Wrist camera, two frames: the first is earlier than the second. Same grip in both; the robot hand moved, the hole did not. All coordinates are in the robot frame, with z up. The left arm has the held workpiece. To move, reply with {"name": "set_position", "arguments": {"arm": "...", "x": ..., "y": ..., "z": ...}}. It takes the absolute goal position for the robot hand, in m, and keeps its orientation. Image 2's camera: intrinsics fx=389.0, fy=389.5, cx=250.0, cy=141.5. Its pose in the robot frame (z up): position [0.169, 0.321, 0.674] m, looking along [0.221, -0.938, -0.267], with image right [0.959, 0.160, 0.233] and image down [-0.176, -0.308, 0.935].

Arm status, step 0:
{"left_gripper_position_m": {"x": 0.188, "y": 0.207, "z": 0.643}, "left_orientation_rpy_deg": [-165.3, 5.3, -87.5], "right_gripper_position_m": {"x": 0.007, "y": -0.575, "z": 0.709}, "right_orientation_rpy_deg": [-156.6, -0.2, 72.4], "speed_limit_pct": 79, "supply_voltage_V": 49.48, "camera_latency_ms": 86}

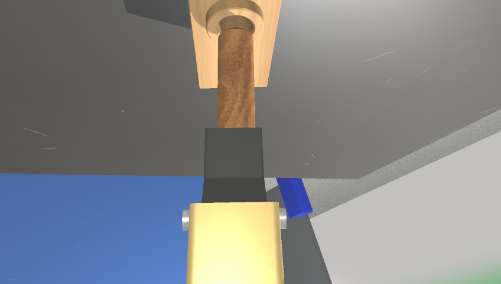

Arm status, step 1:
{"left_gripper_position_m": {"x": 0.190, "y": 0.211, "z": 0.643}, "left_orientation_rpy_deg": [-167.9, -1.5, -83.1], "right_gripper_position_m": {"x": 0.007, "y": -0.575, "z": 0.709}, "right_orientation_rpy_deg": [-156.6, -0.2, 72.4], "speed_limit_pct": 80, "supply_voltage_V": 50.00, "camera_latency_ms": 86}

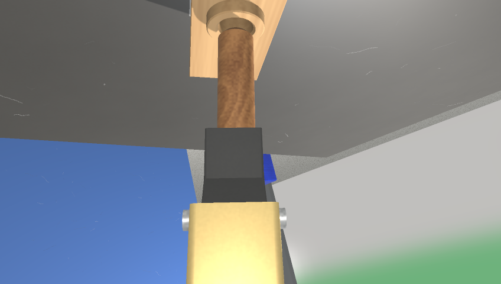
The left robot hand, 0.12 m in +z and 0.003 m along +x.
{"name": "set_position", "arguments": {"arm": "left", "x": 0.193, "y": 0.211, "z": 0.763}}
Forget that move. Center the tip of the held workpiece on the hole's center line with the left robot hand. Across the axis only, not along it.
{"name": "set_position", "arguments": {"arm": "left", "x": 0.190, "y": 0.211, "z": 0.643}}
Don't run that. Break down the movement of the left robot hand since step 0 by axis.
{"x": 0.002, "y": 0.004, "z": 0.000}
